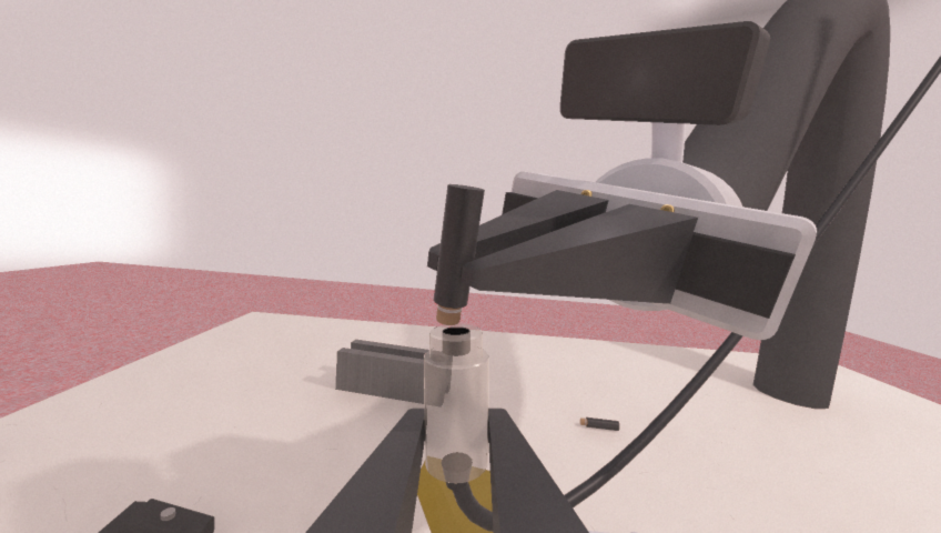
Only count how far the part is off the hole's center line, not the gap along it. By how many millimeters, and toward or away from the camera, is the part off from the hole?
2.0 mm away from the camera.
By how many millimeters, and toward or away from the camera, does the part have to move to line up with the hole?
2.0 mm toward the camera.
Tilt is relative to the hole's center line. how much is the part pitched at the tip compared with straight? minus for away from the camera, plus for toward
-9°
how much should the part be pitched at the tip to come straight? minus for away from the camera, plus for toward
+9°
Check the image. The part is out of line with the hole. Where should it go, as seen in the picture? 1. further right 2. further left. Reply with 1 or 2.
1
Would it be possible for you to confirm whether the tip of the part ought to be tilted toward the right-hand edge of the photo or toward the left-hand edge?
It ought to be tilted toward the right-hand edge.
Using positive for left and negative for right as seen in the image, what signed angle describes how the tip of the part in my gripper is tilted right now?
8°
